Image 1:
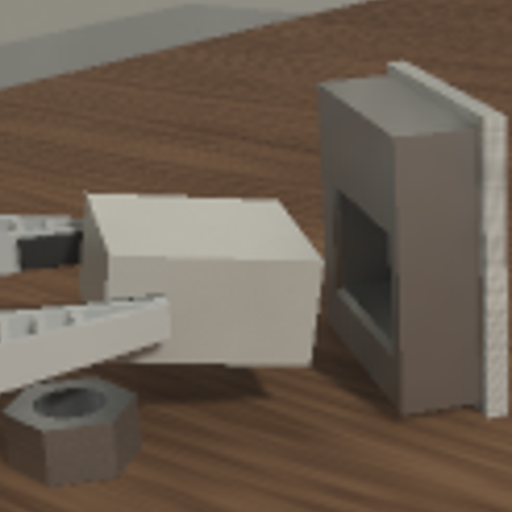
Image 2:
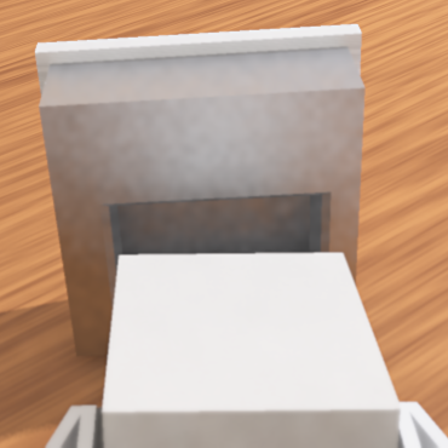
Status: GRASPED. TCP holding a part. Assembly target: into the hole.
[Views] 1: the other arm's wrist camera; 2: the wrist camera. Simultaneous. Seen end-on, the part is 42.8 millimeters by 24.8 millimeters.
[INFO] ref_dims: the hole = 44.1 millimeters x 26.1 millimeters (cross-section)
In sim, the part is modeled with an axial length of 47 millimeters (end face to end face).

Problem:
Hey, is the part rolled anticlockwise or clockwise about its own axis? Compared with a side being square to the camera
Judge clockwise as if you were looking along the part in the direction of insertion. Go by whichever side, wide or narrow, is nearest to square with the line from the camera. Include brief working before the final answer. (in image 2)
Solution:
Across its leading end, its midline runs from (121, 311) to (339, 309)
Square to the camera, that would run from (122, 321) to (339, 298)
So it's rolled about 6° clockwise
Answer: Clockwise
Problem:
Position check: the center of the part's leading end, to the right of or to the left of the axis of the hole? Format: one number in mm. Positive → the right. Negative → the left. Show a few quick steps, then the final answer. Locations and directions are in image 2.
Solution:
Leading end at (230, 310), hole at (217, 255)
Gap along the axis ≈ 16.8 mm
Pushed straight in, it lands at (225, 257)
Its miss has a component of 7.5 px to the right
Scale that way ≈ 4.71 px/mm
Offset = 7.5 / 4.71 = 1.6 mm
Answer: 1.6
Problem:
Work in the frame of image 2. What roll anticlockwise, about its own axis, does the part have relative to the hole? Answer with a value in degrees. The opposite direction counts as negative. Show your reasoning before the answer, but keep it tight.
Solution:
Across its leading end, its midline runs from (121, 311) to (339, 309)
Matched to the hole, that would run from (121, 316) to (339, 304)
So it's rolled about 3° clockwise
Answer: -3
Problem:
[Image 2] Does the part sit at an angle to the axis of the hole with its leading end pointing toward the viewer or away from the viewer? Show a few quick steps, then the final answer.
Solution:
Leading end at (230, 310)
30 mm back along its center line: (241, 407)
If it were straight, that would be at (241, 429)
The difference has a component of 20.1 px toward the viewer
At about 4.29 px/mm, that's 20.1 / 4.29 = 4.7 mm
Its tail end leans asin(4.7 / 30) = 9° that way, so its leading end points away from the viewer
Answer: Away
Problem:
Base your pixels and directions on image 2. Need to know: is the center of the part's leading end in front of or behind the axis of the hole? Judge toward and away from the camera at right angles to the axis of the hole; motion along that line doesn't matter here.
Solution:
Behind
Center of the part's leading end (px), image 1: (293, 279)
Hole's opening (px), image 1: (360, 265)
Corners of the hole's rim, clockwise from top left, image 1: (333, 188), (387, 239), (390, 349), (337, 287)
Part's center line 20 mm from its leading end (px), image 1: (209, 277)
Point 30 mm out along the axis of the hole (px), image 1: (236, 281)
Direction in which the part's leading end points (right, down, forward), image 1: [0.97, 0.06, 0.23]
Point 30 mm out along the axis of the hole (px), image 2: (225, 355)
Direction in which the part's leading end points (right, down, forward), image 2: [0.00, -0.35, 0.94]
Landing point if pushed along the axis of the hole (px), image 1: (362, 270)
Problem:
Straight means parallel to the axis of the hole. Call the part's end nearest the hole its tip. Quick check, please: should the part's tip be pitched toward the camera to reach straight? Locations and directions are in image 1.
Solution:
Yes
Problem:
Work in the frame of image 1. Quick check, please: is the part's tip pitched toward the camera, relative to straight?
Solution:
No
